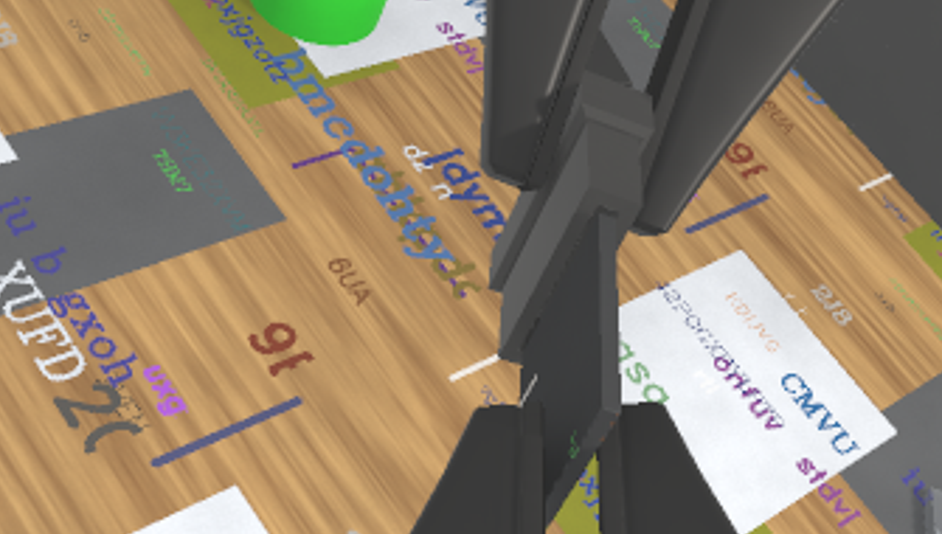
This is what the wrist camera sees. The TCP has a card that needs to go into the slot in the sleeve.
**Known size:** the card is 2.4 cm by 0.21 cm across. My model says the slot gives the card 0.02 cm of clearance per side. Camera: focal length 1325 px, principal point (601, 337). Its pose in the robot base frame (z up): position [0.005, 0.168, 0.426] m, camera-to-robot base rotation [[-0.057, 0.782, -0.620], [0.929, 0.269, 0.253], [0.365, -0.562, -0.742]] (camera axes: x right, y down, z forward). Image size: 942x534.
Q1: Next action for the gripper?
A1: It's lined up and straight, so slide it straight in.
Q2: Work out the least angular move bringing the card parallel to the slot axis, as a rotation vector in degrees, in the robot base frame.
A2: [0, 0, 0]
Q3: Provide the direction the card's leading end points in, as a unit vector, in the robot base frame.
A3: [-0.98, 0.00, -0.19]
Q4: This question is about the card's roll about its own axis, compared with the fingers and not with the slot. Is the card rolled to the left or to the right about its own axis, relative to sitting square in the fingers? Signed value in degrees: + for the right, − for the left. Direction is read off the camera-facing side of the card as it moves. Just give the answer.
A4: 24
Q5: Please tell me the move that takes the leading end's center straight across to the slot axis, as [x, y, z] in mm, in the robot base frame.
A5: [0.0, 0.0, 0.0]
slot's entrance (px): (566, 285)
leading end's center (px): (566, 288)
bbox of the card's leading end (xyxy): [521, 211, 615, 358]
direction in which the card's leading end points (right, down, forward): [-0.01, -0.66, 0.75]
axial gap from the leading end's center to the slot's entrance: 0.6 mm
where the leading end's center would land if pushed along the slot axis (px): (566, 285)
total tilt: 0°
